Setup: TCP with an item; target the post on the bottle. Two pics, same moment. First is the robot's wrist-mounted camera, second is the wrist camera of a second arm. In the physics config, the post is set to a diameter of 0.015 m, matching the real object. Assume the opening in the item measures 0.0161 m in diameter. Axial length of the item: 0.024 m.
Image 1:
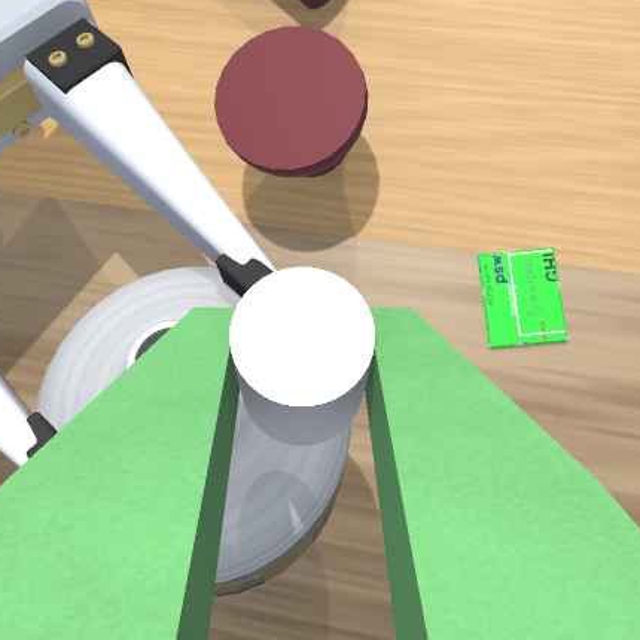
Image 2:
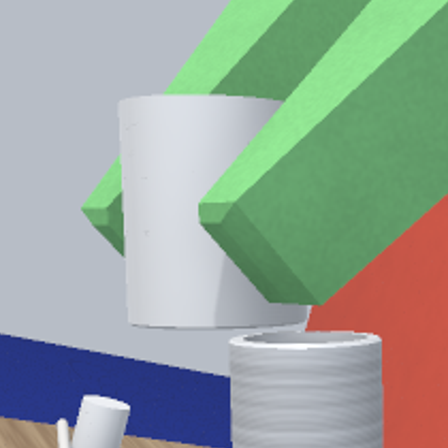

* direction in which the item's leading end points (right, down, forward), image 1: [-0.01, 0.48, 0.88]
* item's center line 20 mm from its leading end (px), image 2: (213, 146)

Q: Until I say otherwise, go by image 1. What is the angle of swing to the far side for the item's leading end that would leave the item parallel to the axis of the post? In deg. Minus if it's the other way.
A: 0
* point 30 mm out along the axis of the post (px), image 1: (140, 295)
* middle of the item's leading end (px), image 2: (219, 322)
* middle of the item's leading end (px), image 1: (302, 383)
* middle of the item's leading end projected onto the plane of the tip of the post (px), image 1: (302, 383)
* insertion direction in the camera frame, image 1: [-0.01, 0.48, 0.88]
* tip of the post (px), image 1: (171, 362)
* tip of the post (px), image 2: (306, 337)
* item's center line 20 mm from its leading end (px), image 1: (302, 344)

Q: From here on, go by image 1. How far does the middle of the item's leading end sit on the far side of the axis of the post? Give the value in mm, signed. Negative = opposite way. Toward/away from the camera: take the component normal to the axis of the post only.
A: -9

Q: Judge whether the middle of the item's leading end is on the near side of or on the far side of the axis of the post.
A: near side
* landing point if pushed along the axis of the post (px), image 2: (219, 323)

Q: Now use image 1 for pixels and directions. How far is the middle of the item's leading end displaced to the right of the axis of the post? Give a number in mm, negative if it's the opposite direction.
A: 20

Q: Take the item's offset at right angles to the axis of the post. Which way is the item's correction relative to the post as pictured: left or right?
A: Left

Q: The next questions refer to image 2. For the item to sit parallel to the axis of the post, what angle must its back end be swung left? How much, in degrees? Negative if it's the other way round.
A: 0
